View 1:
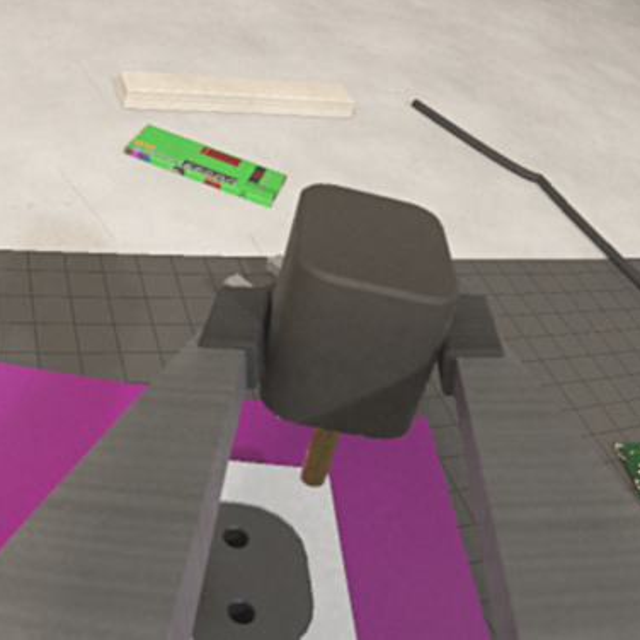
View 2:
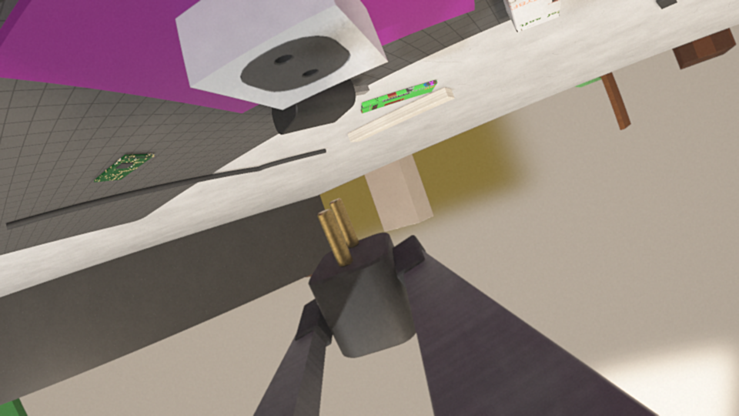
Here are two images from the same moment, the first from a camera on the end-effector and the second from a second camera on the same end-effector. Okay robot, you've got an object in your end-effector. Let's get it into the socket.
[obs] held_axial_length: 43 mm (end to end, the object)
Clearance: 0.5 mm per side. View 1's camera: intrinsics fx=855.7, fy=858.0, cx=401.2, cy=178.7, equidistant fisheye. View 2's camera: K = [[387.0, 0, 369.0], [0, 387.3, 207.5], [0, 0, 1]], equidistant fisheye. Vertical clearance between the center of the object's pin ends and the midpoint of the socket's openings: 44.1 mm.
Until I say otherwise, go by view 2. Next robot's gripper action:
Tilt the object's back end 3° left and 7° closer to the camera, pivoting on its tip. Roll it 9° counterclockwise, as seen from its back end. Move the object 4 mm right and 2 mm closer to the camera. Then guide it straight in.
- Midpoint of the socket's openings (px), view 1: (238, 573)
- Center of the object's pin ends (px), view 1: (312, 444)
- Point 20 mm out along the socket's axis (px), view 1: (257, 520)
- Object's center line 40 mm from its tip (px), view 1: (372, 249)
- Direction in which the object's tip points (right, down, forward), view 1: [-0.28, 0.89, 0.35]
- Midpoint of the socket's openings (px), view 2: (298, 67)
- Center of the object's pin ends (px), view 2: (329, 205)
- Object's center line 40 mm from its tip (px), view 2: (378, 319)
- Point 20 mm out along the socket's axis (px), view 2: (317, 124)
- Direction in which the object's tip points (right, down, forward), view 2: [-0.37, -0.92, -0.14]
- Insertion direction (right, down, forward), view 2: [-0.33, -0.94, -0.01]
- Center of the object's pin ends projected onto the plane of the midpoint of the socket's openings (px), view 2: (285, 73)
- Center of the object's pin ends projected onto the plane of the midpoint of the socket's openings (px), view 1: (261, 574)
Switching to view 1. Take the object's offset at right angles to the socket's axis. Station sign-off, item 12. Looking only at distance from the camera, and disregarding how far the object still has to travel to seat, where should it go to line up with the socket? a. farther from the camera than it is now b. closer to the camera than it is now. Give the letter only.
b
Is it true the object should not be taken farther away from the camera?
Yes
